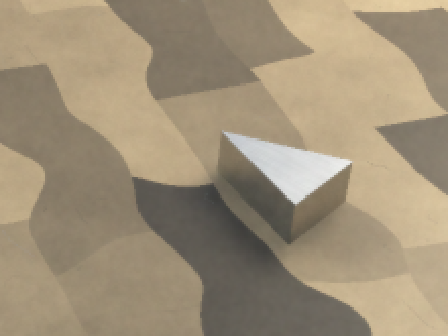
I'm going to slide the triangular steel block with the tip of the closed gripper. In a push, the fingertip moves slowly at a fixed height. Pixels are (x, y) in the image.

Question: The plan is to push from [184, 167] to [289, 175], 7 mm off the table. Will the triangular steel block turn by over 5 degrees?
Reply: Yes
